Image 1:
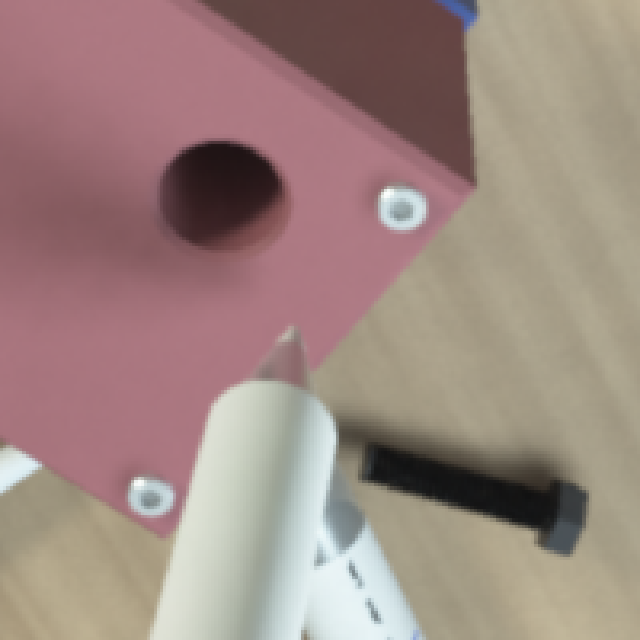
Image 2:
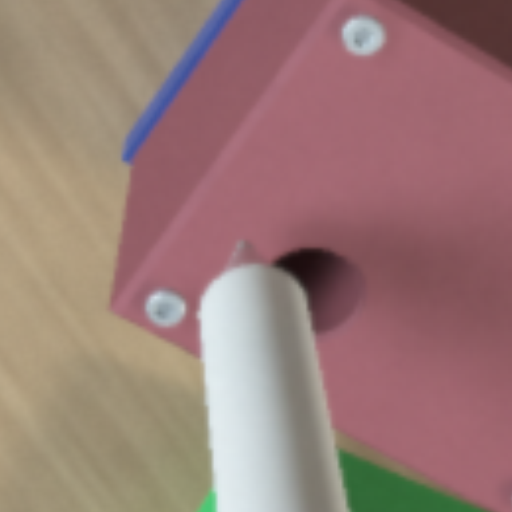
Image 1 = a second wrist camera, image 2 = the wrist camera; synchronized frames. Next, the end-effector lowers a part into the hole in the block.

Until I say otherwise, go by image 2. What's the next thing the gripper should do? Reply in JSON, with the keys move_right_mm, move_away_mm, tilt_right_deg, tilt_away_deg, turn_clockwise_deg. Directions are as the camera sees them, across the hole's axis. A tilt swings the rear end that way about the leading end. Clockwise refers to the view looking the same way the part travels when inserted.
{"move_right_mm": 8.5, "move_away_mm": 11.3, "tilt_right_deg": -5, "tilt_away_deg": 3, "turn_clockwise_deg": 0}
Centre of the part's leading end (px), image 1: (294, 331)
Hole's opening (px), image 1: (220, 200)
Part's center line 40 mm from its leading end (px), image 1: (236, 589)
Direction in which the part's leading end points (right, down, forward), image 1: [0.17, -0.49, 0.86]
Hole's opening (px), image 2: (310, 295)
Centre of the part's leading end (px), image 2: (243, 244)
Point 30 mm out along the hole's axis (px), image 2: (313, 433)
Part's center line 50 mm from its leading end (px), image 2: (277, 474)
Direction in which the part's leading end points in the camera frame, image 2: [-0.17, -0.32, 0.93]
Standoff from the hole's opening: 0.0062 m
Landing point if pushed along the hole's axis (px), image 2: (244, 219)
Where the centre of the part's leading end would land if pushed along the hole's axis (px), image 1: (296, 300)
